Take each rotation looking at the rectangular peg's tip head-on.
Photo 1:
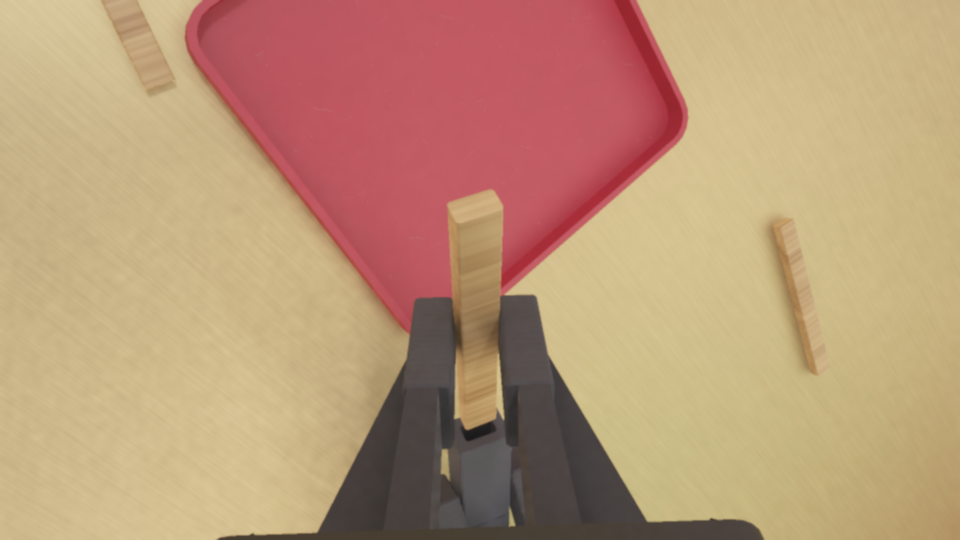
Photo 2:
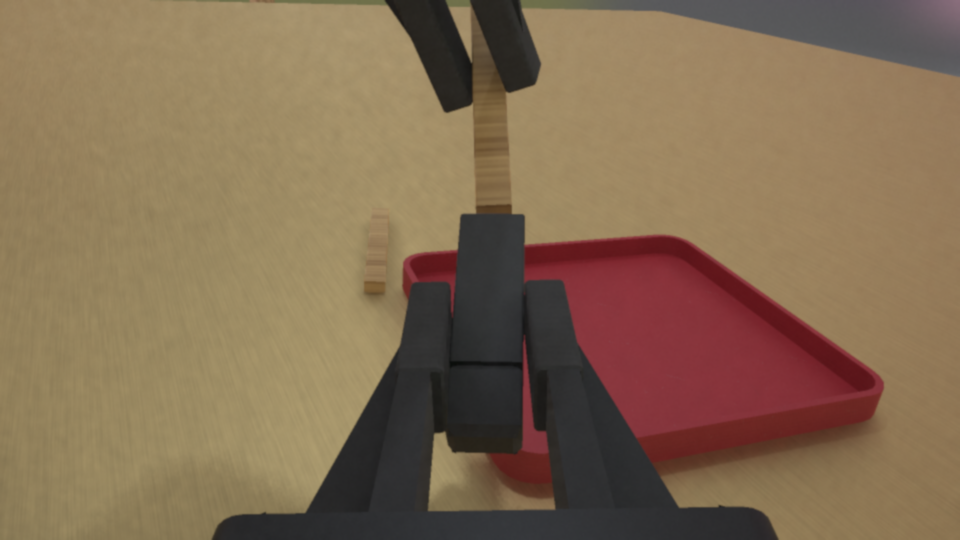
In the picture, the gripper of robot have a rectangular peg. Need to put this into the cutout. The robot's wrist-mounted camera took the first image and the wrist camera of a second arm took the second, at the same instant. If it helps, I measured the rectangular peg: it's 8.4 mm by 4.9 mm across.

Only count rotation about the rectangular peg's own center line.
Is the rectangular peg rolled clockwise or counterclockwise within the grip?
Clockwise
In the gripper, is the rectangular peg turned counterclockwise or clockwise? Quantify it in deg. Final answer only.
21° clockwise
